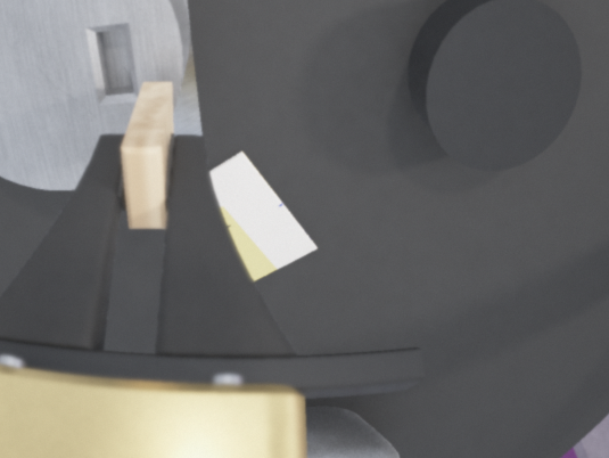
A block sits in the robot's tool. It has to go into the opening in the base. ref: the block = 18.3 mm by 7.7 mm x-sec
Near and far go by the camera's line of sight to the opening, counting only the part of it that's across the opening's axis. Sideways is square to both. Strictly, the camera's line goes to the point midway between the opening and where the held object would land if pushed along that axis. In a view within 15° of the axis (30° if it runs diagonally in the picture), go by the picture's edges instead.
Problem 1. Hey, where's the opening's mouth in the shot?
(113, 65)
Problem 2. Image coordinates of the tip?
(159, 112)
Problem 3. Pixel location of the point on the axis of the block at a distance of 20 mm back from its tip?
(153, 143)
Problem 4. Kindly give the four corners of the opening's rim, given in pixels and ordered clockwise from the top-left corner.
(93, 34), (122, 30), (132, 95), (104, 98)
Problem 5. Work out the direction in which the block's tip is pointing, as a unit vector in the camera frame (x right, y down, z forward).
[-0.06, -0.40, 0.91]
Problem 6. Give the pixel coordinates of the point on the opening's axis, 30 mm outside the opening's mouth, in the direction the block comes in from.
(85, 101)
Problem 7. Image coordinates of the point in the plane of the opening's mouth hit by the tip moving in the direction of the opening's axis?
(161, 104)
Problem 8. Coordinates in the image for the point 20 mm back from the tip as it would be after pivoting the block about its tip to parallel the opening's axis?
(149, 143)
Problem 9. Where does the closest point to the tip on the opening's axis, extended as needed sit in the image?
(108, 71)
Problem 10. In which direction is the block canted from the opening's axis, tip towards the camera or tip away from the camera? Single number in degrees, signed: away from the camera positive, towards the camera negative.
1.7
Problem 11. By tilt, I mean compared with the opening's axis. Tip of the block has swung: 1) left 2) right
1
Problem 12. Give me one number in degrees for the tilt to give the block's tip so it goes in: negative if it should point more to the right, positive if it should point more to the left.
-2.1°
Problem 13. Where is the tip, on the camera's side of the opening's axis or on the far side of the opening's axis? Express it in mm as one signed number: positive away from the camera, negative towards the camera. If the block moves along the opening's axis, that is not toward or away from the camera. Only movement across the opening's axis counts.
3.9
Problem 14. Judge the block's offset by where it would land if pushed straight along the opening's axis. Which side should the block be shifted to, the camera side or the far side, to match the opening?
The camera side, 3.9 mm.
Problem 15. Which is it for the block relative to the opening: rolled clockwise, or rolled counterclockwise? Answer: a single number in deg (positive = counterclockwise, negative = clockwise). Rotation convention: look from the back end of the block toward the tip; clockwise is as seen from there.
-5.6
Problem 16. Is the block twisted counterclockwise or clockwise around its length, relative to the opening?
Clockwise
